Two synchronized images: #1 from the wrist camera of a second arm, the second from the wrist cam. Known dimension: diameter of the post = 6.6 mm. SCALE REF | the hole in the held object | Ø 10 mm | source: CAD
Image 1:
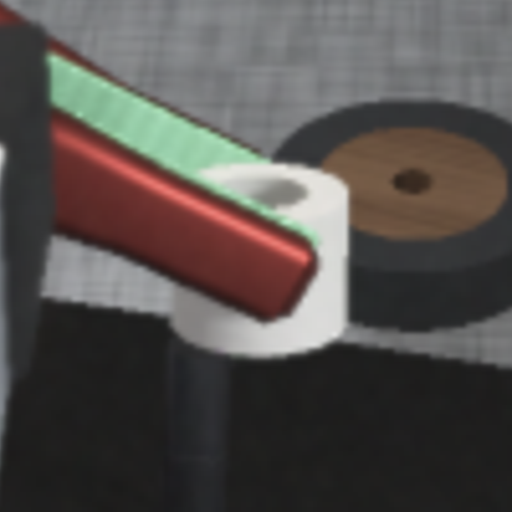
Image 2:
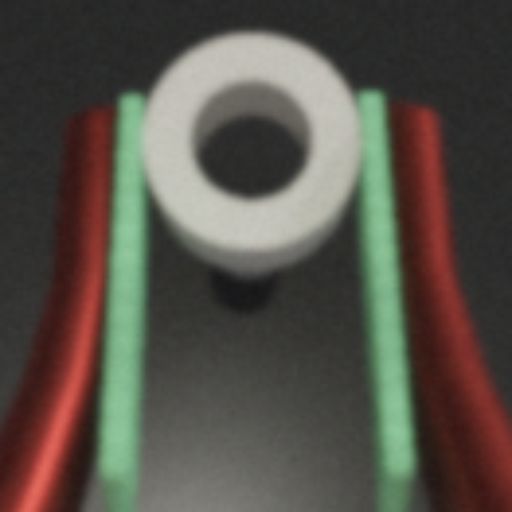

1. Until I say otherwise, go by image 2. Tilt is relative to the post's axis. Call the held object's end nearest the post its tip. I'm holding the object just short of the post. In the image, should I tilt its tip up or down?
Down
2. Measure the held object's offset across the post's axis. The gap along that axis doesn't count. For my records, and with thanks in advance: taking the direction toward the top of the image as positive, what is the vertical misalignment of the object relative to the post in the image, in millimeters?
+6 mm
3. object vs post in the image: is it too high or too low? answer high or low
high
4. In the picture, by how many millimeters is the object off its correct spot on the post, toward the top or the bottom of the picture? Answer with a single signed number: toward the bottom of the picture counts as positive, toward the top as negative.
-6 mm
